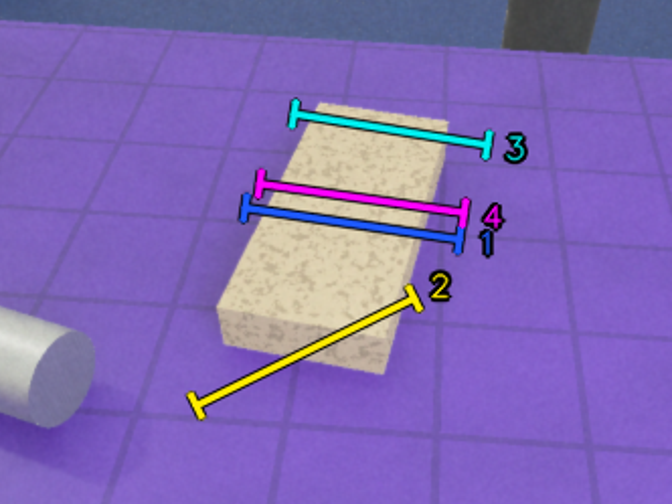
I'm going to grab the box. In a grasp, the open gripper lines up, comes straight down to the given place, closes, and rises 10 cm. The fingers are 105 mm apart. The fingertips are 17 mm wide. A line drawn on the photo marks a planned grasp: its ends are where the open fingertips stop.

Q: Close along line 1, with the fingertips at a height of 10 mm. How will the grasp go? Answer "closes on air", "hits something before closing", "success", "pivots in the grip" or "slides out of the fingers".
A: success
